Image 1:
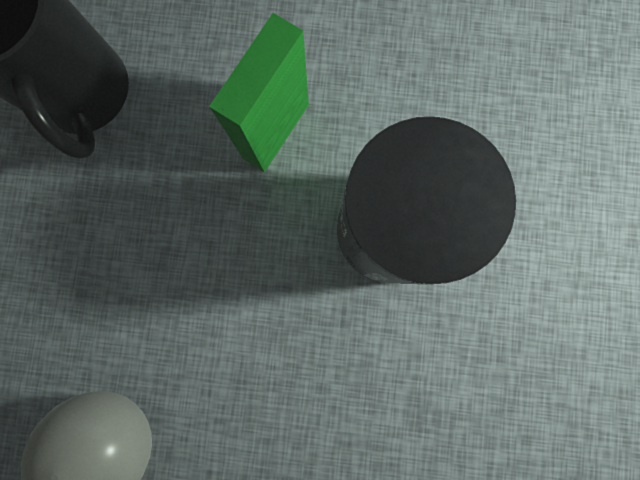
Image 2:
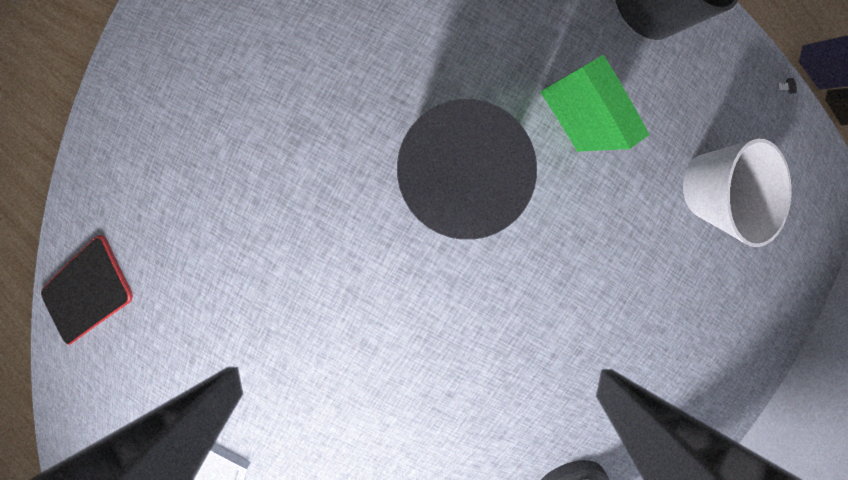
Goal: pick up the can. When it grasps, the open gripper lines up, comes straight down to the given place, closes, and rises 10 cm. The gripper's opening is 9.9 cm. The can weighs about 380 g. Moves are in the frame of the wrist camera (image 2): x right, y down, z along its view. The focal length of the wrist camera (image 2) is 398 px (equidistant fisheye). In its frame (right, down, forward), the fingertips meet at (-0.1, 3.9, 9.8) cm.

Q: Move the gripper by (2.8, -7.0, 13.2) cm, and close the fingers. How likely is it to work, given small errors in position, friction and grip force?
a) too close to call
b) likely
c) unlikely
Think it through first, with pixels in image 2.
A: Open fingertips: (385, 187) and (551, 190)
Their height above the table: 8.4 cm
Way in: clear.
The fingers overlap it by 2.6 cm from their tips.
Width at the pads: 7.2 cm
Once gripped, the pads press on it about 10° from head-on.
Weight: about 380 g
Center of mass: (458, 168), 1.1 cm horizontally from the middle of where it's gripped
The pads can hold that.
Answer: b

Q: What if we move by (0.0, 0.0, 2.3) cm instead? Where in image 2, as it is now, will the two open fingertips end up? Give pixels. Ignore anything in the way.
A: (270, 358) and (570, 360)

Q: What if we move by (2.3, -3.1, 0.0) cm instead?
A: (315, 272) and (674, 271)

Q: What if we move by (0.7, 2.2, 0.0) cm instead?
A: (271, 451) and (610, 446)

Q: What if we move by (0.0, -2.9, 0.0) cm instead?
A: (233, 276) and (605, 279)
